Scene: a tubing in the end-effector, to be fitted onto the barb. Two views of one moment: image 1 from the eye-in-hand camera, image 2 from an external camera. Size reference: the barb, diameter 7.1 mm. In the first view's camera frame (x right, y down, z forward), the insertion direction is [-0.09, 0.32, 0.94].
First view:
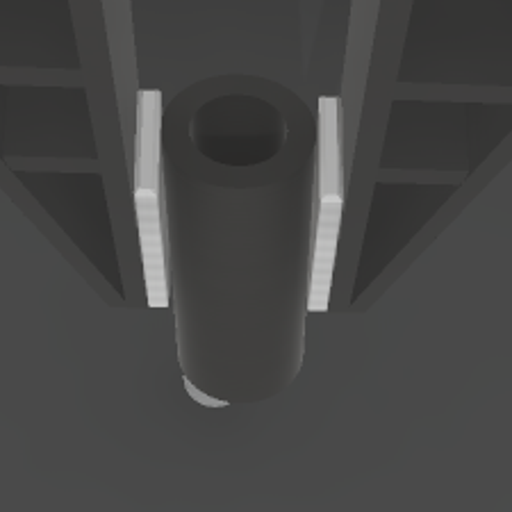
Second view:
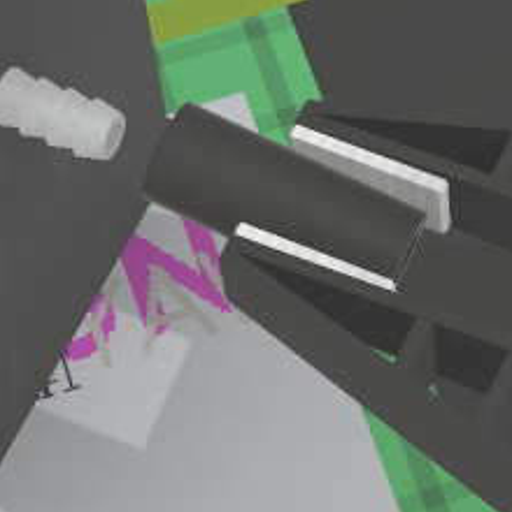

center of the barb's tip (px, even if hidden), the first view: (213, 323)
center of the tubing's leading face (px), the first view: (240, 352)
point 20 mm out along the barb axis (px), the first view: (210, 224)
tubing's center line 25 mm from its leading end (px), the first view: (238, 168)
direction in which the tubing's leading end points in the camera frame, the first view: [-0.07, 0.50, 0.86]
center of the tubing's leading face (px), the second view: (164, 149)
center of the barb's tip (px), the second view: (113, 137)
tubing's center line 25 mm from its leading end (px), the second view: (369, 245)
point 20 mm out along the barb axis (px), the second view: (272, 197)
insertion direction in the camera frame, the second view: [-0.89, -0.32, 0.33]
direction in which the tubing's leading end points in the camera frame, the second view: [-0.90, -0.41, 0.17]
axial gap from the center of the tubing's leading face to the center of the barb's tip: 8.7 mm
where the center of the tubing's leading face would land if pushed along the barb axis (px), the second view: (95, 122)
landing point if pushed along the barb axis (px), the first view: (240, 388)
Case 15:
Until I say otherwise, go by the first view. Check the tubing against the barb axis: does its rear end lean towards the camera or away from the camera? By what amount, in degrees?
away, 11 degrees
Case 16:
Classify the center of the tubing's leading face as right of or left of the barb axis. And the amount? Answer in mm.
right, 2.7 mm
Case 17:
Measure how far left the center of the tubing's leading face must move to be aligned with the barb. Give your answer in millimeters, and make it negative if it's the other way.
+2.7
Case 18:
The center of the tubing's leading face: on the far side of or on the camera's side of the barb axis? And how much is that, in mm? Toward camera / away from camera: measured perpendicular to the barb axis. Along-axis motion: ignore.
camera's side, 7.3 mm
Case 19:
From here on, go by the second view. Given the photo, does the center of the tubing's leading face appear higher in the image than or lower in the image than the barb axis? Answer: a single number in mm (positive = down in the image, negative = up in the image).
-0.8
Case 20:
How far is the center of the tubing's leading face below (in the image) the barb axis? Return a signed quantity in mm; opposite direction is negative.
-0.8
